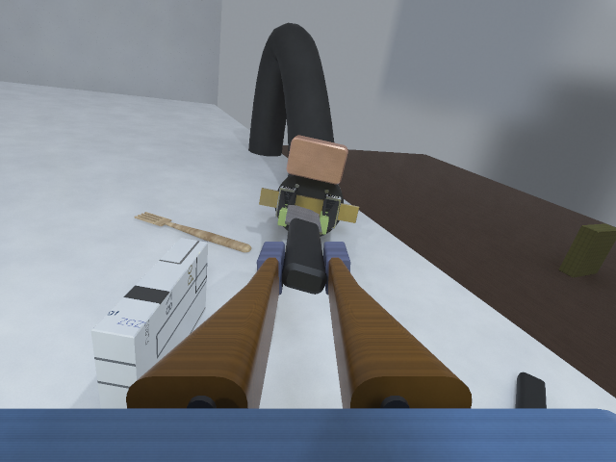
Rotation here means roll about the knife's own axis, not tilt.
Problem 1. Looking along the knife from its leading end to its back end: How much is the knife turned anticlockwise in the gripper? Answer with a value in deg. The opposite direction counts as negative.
+17

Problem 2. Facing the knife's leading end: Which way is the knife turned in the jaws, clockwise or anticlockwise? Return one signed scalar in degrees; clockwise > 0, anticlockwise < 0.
-17

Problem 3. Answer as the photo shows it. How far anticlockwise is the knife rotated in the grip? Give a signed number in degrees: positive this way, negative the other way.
-17
